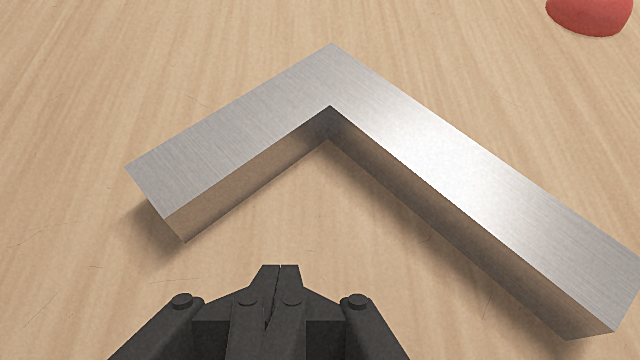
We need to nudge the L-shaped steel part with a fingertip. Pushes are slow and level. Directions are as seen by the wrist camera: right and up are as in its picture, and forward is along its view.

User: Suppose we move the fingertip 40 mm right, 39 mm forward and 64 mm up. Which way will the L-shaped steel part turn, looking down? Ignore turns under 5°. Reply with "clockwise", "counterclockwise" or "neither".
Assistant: neither
